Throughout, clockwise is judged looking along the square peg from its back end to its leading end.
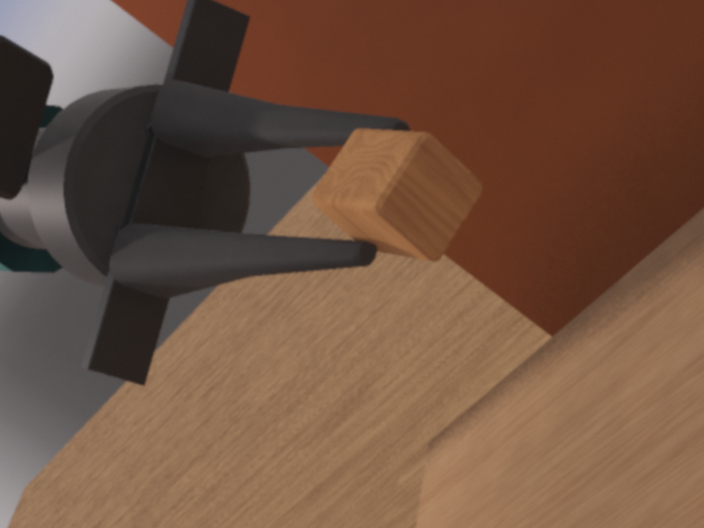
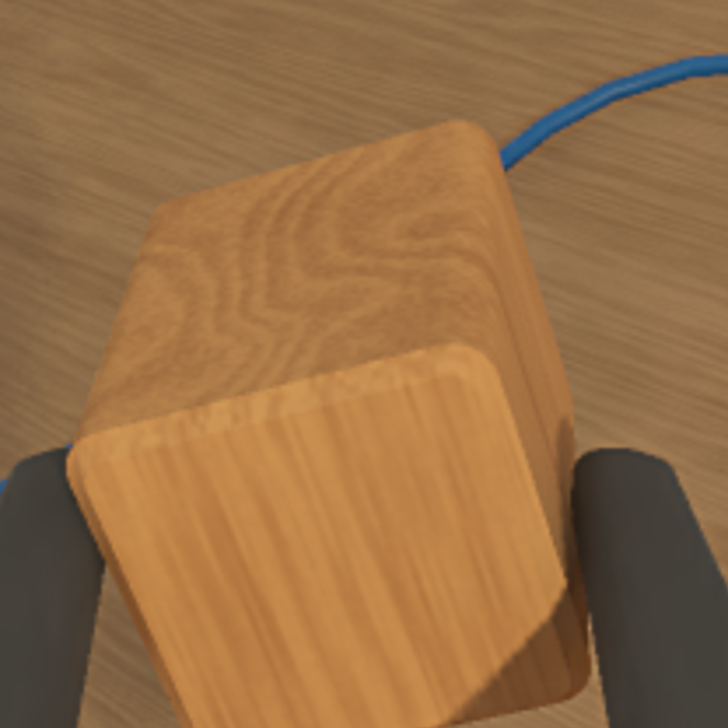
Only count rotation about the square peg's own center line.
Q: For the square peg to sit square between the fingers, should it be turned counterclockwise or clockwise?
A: Clockwise

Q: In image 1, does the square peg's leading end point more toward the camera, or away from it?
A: Toward

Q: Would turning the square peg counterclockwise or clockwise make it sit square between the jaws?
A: Clockwise
